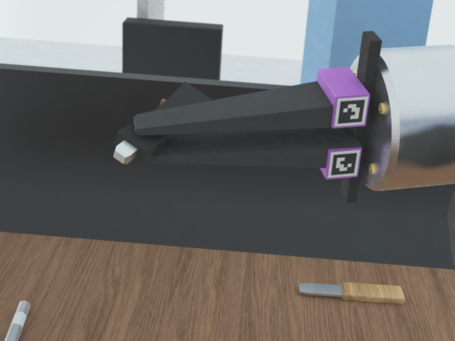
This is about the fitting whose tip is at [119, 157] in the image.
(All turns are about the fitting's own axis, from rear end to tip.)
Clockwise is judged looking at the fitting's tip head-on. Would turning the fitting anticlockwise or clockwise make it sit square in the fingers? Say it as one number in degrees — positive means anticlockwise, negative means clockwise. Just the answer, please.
+19.6
